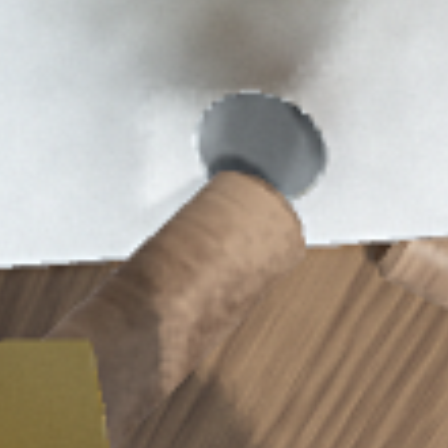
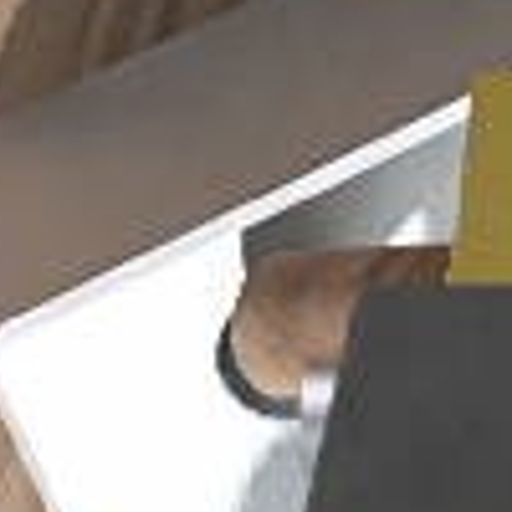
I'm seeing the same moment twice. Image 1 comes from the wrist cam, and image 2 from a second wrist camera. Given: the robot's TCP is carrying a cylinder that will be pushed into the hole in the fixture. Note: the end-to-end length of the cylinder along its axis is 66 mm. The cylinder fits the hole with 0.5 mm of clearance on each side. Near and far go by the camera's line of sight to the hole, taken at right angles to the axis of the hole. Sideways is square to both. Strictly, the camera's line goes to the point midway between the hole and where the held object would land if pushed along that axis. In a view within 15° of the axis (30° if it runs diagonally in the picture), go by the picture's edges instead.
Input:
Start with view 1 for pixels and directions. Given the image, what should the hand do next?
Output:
Swing the cylinder's tail end 26 degrees to the right and 24 degrees nearer to the camera, pivoting on its tip. Move the cylinder 2.3 mm to the left and 3.5 mm nearer to the camera. Then guide it straight in.
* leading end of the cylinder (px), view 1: (268, 208)
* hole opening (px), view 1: (259, 149)
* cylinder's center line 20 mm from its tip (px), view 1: (115, 356)
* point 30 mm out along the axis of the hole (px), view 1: (188, 372)
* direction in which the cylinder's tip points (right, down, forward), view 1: [0.72, -0.59, 0.37]
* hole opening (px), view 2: (292, 347)
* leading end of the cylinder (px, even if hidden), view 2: (276, 323)
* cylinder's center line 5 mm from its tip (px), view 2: (317, 323)
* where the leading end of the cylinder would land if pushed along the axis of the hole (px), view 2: (268, 305)
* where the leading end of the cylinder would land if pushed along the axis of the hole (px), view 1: (274, 186)
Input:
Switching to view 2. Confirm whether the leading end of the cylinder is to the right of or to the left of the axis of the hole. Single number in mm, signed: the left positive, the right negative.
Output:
0.4
